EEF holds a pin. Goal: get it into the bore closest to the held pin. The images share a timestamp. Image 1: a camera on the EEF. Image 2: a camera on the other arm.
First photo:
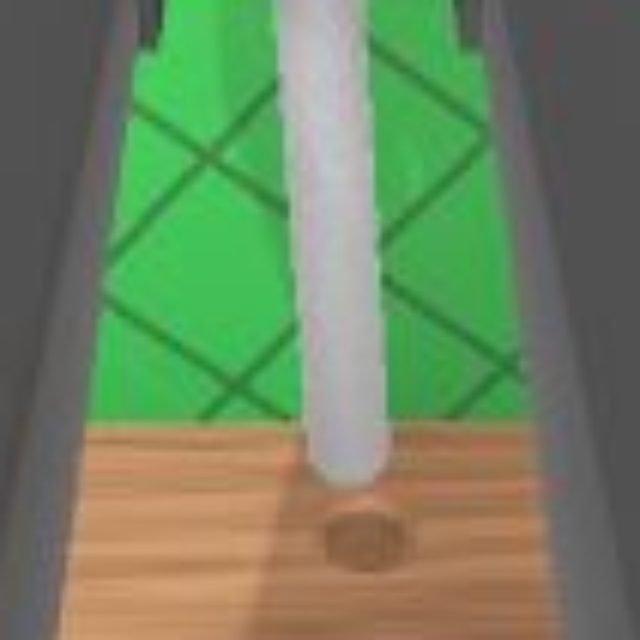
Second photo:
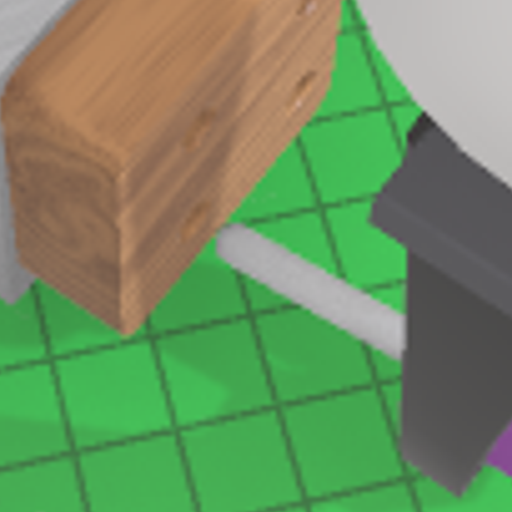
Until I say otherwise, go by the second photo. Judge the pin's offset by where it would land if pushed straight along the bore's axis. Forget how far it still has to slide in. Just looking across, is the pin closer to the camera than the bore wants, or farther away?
farther away
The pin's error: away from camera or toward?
Away from the camera.
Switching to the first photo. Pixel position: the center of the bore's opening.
(366, 534)
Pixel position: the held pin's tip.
(350, 475)
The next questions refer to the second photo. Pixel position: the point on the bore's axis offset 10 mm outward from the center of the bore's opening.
(246, 253)
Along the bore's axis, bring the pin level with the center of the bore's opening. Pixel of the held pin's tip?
(199, 222)
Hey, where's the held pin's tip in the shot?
(218, 234)
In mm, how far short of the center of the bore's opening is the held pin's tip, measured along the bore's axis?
3.7 mm
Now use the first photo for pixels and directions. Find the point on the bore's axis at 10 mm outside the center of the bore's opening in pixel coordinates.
(368, 434)
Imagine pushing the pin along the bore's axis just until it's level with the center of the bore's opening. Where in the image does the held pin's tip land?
(350, 511)
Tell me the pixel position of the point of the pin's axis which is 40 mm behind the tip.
(321, 40)
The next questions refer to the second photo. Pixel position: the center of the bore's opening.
(194, 220)
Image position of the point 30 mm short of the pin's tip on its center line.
(381, 327)
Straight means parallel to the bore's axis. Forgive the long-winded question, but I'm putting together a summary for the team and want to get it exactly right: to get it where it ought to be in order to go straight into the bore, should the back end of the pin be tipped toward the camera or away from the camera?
Toward
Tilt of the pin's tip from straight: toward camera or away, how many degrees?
Toward, 2°
